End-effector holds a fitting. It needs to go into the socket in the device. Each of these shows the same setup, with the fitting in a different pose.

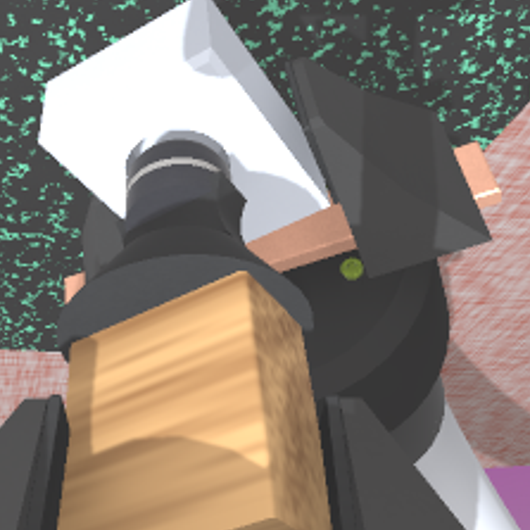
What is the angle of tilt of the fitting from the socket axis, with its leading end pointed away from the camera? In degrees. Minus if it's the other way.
0
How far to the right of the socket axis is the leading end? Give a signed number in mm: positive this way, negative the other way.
+0.1
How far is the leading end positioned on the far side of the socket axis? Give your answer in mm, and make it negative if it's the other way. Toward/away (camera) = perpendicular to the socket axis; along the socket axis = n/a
-0.1

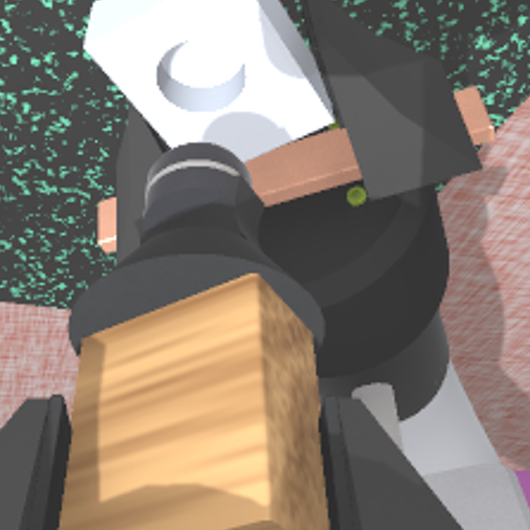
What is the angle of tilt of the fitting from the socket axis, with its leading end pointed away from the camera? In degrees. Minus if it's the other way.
0
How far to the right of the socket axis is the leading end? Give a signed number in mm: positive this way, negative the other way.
0.0
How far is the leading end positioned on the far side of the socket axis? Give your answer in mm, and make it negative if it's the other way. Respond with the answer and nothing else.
0.0

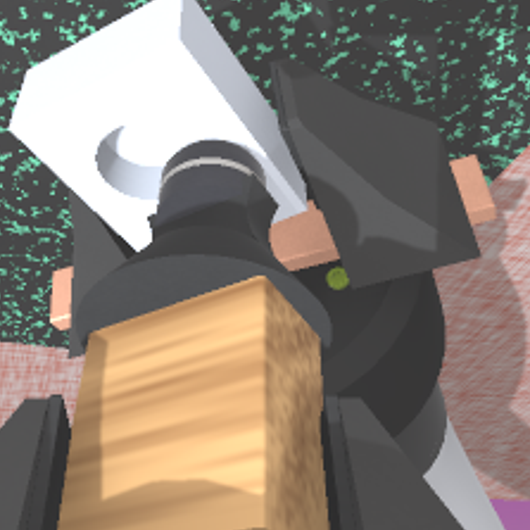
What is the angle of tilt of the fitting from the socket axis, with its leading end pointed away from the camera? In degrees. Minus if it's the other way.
-1
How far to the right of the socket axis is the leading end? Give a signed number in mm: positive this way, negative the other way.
+11.3
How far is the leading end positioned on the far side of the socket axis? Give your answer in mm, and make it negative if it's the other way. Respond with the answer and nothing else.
+1.0

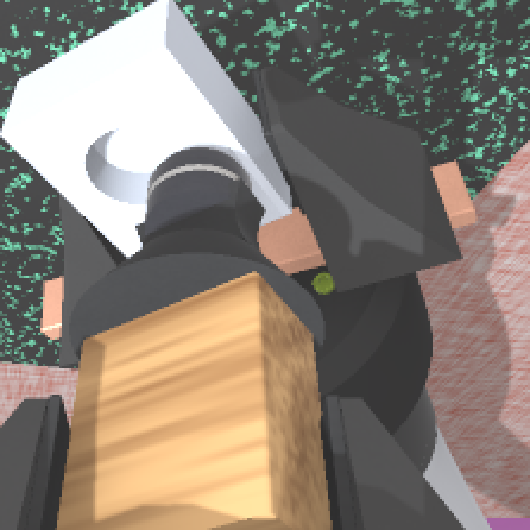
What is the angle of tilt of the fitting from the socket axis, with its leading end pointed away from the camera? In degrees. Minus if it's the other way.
0
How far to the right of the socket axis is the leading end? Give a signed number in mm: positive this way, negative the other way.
+11.1

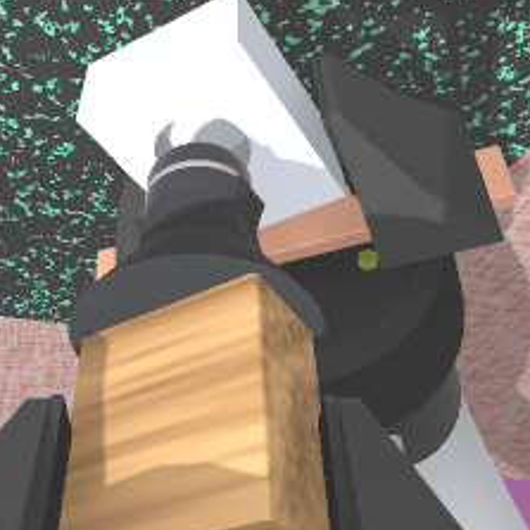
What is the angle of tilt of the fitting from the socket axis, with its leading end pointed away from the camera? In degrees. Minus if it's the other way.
+2
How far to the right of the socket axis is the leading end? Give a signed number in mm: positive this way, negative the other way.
-0.3
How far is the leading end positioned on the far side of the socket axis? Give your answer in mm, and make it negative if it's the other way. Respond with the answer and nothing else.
-3.8

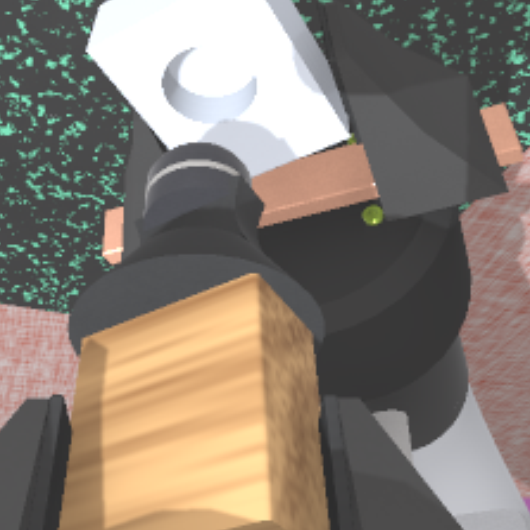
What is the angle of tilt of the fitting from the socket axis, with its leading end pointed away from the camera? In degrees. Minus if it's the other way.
0
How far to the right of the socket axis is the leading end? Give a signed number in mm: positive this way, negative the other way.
-0.3
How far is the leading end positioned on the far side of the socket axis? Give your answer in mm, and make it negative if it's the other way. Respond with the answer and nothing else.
+3.8

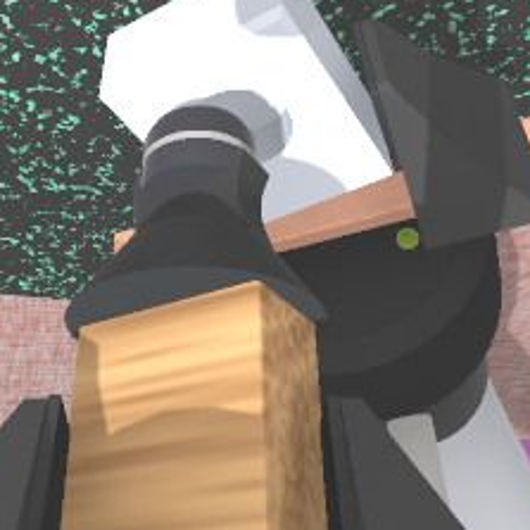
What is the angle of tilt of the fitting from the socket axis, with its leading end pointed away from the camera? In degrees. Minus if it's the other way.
-8
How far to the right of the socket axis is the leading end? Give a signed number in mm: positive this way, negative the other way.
-6.4
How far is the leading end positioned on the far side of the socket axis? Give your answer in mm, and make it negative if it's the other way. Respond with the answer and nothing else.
-2.5

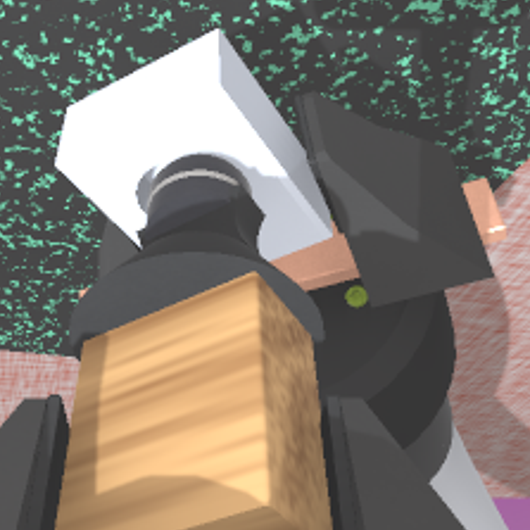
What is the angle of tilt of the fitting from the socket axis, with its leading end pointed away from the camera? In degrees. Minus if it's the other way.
+4
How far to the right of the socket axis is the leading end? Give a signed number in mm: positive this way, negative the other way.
+2.6
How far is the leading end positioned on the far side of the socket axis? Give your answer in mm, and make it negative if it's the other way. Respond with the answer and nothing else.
-3.9
